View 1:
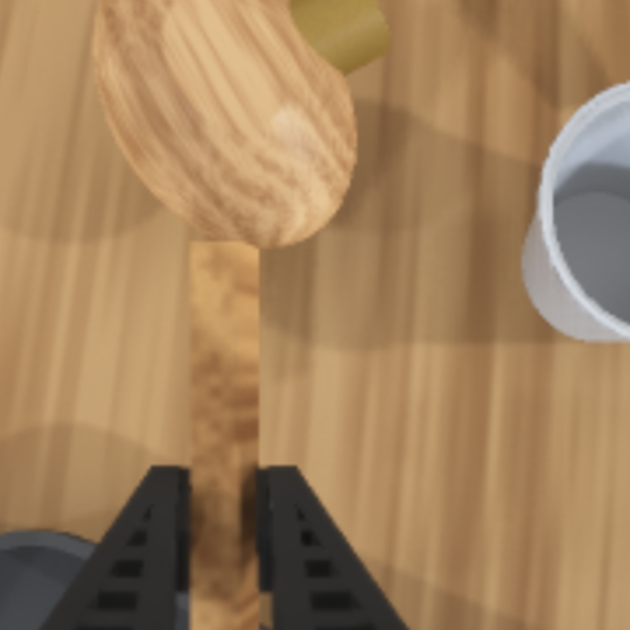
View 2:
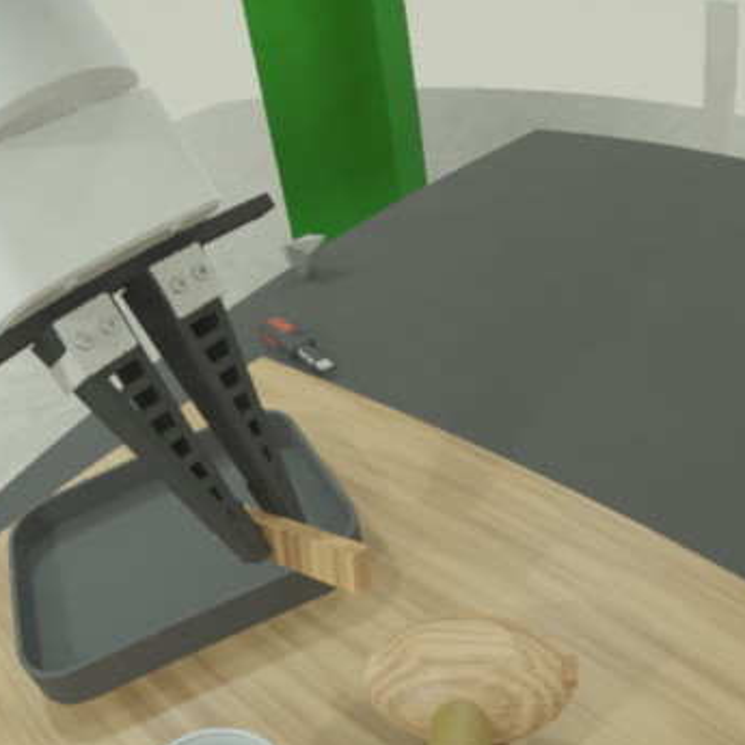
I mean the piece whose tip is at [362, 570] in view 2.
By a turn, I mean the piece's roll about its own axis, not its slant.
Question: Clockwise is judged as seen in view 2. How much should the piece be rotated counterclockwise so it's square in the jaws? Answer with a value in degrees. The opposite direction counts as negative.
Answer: 15
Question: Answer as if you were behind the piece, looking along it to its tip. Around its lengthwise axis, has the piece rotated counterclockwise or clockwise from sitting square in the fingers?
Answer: Counterclockwise
